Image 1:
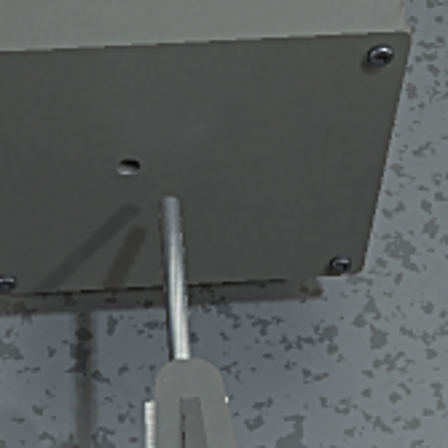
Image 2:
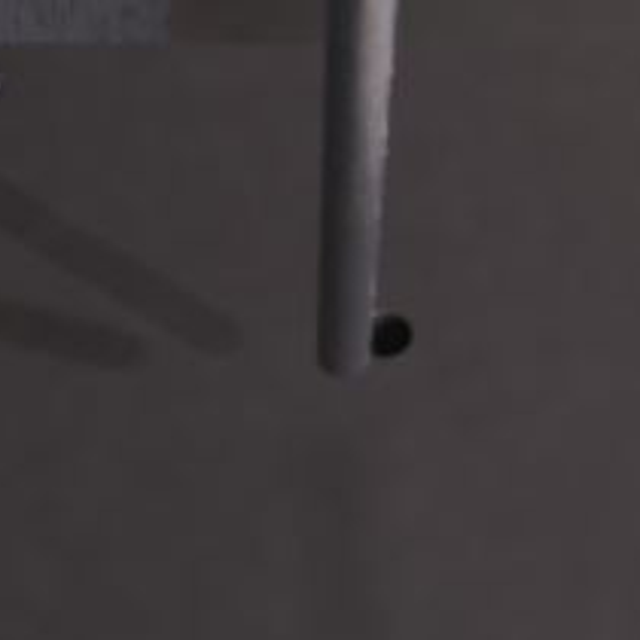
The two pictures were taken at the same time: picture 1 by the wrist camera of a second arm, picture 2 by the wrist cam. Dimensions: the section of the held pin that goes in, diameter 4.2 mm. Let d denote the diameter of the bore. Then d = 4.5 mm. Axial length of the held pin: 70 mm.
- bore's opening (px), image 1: (128, 167)
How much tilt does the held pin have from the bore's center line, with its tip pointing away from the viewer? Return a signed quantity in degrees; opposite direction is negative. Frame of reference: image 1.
3
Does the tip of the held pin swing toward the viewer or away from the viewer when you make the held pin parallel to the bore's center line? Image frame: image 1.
toward
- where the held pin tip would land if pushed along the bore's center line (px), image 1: (165, 175)
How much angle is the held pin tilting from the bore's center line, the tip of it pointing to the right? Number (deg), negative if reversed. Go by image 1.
1
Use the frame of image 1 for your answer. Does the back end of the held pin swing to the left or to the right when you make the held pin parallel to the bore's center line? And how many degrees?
1° right
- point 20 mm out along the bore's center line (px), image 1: (135, 249)
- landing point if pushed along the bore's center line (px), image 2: (344, 408)
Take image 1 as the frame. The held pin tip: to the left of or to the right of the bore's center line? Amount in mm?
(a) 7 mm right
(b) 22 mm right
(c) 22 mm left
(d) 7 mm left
a
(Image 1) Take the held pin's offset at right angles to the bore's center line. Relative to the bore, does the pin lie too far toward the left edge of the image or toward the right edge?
It lies too far toward the right edge.
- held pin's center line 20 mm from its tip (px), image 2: (352, 171)
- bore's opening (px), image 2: (385, 334)
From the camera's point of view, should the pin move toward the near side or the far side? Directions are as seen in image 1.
Toward the near side.
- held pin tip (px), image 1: (168, 203)
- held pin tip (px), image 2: (343, 356)
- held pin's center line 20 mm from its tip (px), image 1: (175, 285)
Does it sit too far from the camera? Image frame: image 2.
No.
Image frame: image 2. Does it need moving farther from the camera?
Yes.
